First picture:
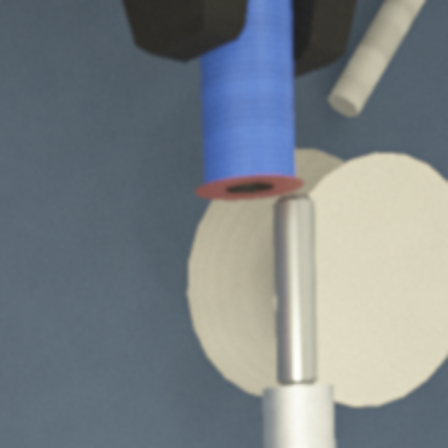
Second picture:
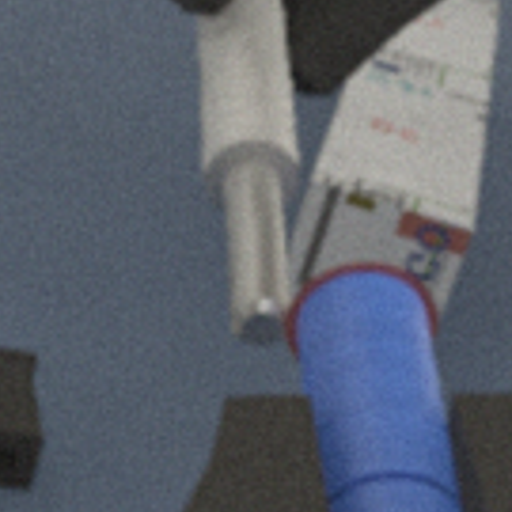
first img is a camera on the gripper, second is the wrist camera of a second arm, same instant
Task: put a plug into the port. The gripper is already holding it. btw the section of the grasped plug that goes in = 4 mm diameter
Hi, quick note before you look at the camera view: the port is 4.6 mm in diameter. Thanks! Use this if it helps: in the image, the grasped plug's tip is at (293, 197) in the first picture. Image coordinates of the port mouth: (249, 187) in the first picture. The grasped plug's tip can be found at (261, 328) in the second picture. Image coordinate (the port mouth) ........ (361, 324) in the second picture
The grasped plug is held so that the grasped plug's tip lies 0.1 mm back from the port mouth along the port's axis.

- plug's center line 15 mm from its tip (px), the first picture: (296, 356)
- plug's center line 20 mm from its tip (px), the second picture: (250, 165)
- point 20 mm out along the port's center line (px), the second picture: (338, 161)
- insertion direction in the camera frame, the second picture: [-0.04, 0.65, -0.76]
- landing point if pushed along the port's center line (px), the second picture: (261, 330)
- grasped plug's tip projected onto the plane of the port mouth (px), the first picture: (293, 195)

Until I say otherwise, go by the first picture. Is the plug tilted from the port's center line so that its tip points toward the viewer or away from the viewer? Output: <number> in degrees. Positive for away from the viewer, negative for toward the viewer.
0

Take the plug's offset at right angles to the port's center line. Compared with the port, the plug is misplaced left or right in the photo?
Right

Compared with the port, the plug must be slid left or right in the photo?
Left

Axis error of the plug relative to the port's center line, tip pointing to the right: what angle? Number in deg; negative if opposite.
0

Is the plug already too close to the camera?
No

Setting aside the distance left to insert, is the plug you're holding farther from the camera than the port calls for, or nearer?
Farther
